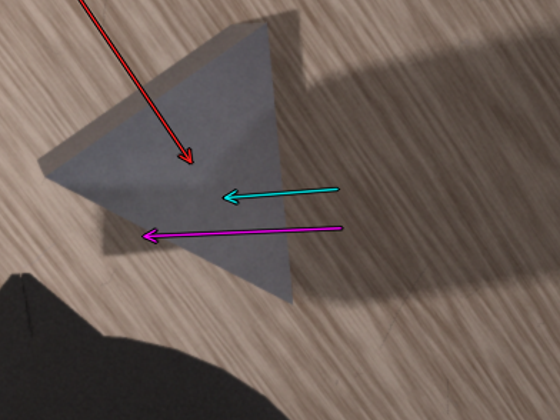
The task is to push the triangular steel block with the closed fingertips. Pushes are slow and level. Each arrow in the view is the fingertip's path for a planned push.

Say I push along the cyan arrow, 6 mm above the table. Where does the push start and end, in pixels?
From (337, 189) to (224, 197)

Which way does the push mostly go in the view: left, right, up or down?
left

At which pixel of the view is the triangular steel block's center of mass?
(187, 162)

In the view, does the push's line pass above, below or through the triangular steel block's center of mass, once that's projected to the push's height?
Below it

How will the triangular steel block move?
It slides, and turns clockwise by about 15° (seen from above).
